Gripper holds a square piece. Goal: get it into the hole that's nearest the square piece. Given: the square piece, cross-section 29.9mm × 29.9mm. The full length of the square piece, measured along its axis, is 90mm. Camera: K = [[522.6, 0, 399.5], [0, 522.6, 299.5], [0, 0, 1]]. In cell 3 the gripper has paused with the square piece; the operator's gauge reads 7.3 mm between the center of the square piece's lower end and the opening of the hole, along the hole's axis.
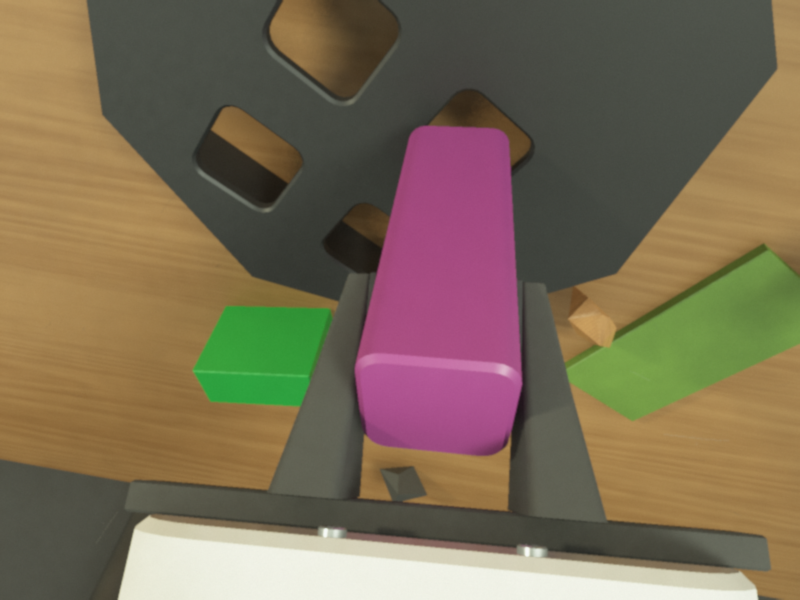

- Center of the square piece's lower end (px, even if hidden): [456, 170]
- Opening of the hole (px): [469, 152]
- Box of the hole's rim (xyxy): [402, 83, 539, 209]
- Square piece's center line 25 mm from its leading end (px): [452, 216]
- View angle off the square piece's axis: 30°
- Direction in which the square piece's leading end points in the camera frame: [0.12, -0.69, 0.72]
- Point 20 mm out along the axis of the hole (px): [467, 185]
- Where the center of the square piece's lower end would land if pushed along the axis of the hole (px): [457, 159]
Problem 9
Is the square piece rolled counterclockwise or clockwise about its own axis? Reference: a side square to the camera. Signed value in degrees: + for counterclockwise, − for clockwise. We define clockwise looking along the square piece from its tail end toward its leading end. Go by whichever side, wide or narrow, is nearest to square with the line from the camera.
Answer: 1
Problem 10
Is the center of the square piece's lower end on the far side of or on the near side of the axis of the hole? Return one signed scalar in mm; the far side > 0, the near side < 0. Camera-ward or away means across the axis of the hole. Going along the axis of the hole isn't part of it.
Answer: 2.7
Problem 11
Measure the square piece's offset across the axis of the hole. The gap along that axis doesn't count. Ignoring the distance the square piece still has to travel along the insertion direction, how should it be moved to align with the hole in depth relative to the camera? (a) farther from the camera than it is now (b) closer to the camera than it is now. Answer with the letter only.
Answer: b
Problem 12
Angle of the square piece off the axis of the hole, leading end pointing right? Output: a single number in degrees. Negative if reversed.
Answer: 0
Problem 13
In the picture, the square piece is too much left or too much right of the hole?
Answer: Too much left
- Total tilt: 0°
